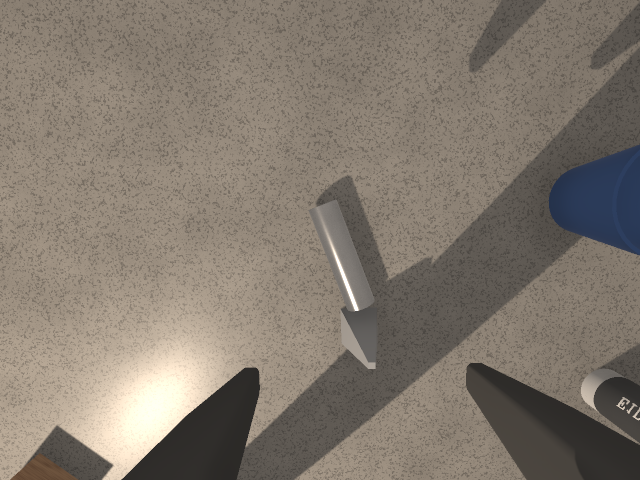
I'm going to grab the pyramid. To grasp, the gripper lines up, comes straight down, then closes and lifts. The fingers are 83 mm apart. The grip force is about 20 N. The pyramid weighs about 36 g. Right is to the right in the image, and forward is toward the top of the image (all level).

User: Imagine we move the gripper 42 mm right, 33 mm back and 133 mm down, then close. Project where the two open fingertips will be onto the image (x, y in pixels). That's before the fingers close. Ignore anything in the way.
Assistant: (341, 326) and (439, 324)

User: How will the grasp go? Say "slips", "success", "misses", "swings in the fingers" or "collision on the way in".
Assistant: misses

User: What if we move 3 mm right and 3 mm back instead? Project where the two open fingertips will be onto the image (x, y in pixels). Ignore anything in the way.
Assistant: (267, 387) and (473, 382)

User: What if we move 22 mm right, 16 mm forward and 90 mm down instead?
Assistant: (316, 283) and (437, 280)

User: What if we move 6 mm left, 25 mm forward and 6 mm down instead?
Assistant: (246, 315) and (448, 311)

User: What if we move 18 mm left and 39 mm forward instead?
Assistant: (209, 286) and (424, 282)
